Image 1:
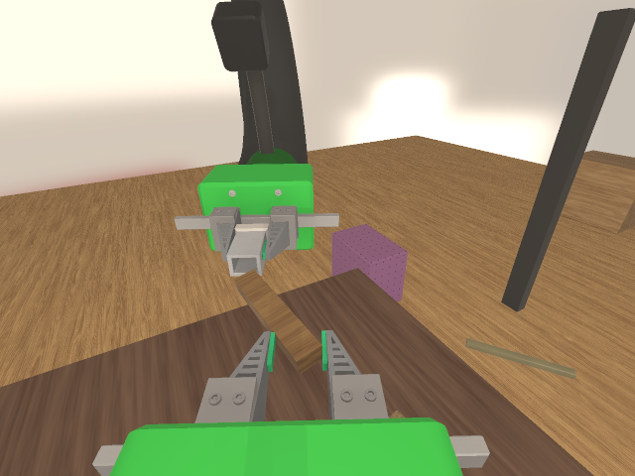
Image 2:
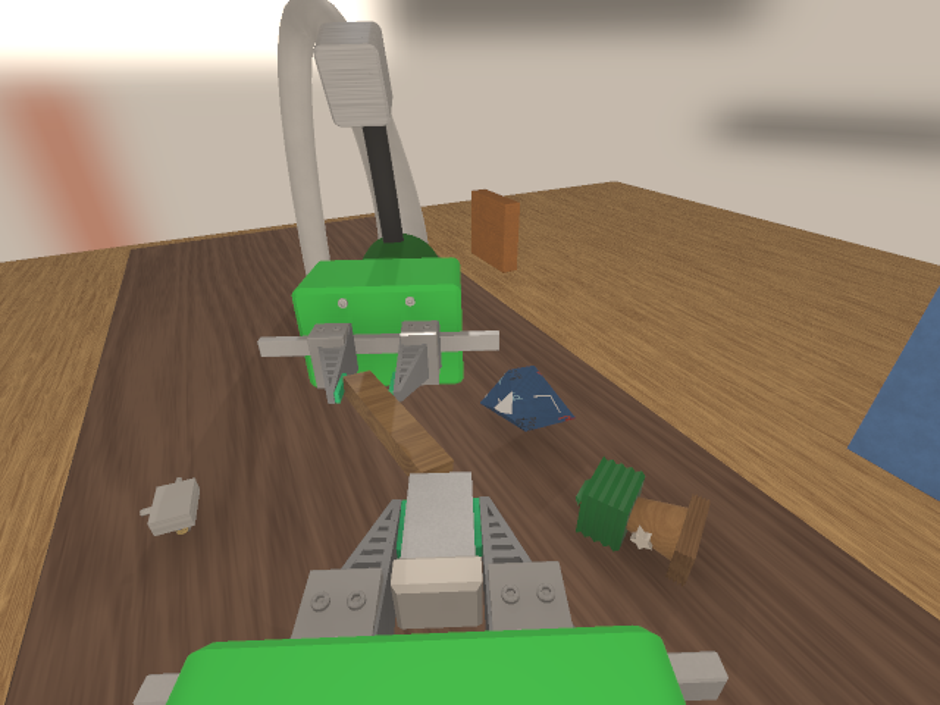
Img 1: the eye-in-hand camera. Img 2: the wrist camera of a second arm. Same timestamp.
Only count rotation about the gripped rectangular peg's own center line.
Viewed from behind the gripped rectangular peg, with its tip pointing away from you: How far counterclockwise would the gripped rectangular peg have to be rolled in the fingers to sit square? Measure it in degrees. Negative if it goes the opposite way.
-7.7
